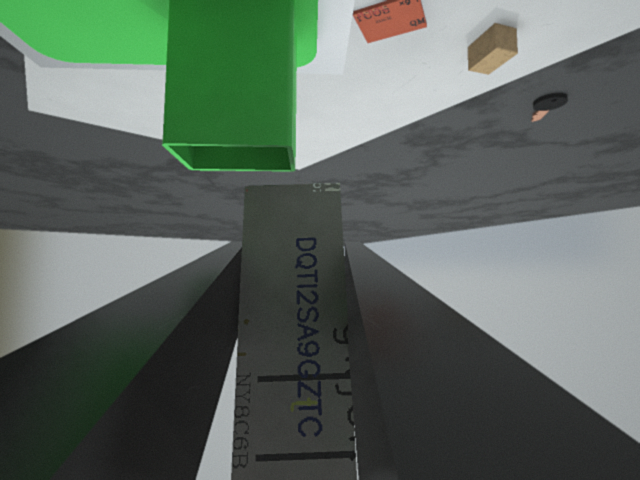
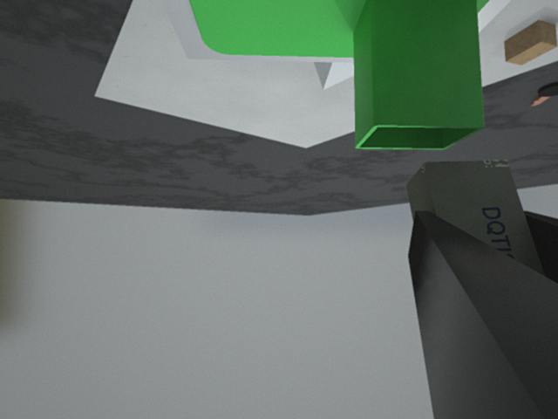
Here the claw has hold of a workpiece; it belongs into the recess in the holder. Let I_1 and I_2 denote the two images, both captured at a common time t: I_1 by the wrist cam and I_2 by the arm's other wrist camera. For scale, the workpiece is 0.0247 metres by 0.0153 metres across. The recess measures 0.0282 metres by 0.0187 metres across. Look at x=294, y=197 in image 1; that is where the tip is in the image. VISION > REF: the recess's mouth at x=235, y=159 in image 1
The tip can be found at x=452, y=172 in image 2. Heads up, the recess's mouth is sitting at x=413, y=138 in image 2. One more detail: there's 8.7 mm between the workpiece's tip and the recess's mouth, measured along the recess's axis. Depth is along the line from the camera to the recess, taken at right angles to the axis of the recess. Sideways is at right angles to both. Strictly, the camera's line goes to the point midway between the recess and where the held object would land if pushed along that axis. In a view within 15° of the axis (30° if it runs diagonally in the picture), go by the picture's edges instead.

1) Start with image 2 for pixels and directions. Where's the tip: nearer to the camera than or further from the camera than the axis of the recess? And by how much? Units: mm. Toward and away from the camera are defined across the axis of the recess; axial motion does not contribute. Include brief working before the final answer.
Image 2: tip at x=452, y=172, recess at x=413, y=138
Image 1: tip at x=294, y=197, recess at x=235, y=159
Let g be the gap along the axis, d the offset away from image 2's camera, and s the offset to the right in image 2
s ≈ 10.5 mm
In image 2 it looks 11.9 mm out along the axis: 0.96 g + 0.29 d - 0.02 s = 11.9
In image 1 it looks 16.3 mm across the axis (right is positive): 0.64 d + 0.77 s = 16.3
Solving: g = 8.7 mm, d = 12.8 mm
=> further, 12.8 mm
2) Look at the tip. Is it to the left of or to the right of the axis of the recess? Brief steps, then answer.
Tip at x=452, y=172, recess at x=413, y=138
Gap along the axis ≈ 8.7 mm
Pushed straight in, it lands at x=451, y=146
Its miss has a component of 37.5 px to the right
Scale that way ≈ 3.56 px/mm
Offset = 37.5 / 3.56 = 10.5 mm
=> right
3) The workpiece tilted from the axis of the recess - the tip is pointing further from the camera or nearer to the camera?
further
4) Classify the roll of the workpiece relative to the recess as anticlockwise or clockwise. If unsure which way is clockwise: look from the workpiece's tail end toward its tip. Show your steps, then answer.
Across its tip, its midline runs from x=414, y=173 to x=491, y=171
Matched to the recess, that would run from x=414, y=173 to x=490, y=171
So it's rolled about 2° anticlockwise
=> anticlockwise
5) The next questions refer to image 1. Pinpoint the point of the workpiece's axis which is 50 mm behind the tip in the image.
x=296, y=389
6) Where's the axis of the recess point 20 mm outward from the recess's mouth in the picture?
x=233, y=234
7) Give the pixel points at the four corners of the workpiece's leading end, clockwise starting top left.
x=244, y=185, x=339, y=182, x=338, y=208, x=255, y=210
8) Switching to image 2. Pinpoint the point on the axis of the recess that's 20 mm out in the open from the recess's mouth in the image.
x=416, y=204
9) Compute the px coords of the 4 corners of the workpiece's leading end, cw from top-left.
x=424, y=161, x=506, y=158, x=477, y=181, x=405, y=184
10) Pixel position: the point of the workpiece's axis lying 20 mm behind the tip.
x=467, y=232
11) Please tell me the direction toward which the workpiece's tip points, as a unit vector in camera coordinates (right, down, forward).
[-0.04, -0.93, 0.36]
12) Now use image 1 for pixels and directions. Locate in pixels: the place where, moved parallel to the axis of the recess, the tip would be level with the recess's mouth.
x=295, y=167
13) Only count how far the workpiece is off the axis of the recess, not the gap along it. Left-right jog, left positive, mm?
16.0 mm
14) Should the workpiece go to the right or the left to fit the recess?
It should go to the left.
